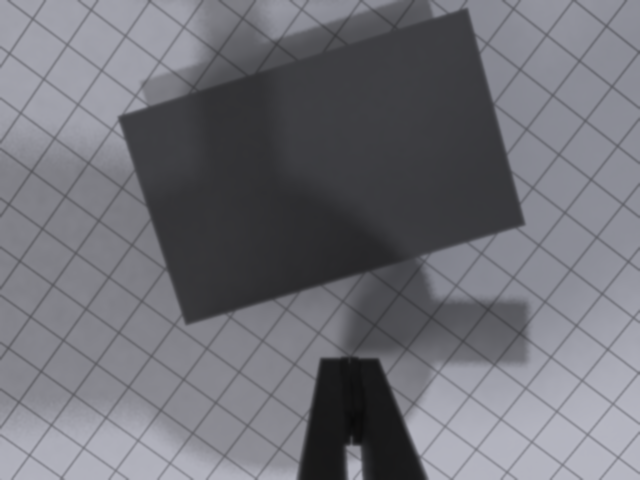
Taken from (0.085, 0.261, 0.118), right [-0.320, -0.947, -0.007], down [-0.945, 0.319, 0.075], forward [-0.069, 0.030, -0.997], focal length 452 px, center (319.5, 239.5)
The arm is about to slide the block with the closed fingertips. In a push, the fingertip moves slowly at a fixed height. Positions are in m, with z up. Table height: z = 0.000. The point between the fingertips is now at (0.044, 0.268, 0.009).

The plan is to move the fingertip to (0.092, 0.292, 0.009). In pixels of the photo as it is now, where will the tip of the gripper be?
(191, 217)

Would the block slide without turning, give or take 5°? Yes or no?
No
